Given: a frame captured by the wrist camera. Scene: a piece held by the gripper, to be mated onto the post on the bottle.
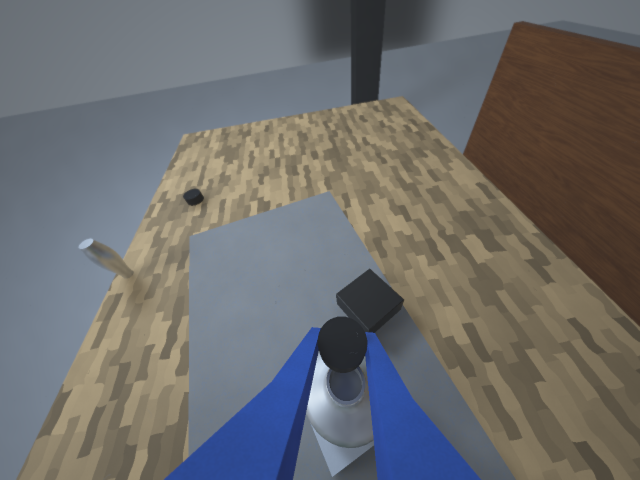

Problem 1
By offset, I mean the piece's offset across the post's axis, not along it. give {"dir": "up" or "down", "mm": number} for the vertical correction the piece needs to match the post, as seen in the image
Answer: {"dir": "down", "mm": 17.2}
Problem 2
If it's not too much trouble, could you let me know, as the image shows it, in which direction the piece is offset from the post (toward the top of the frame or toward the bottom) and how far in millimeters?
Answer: Toward the top of the frame, 17.2 mm
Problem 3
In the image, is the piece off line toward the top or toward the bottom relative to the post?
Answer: Toward the top
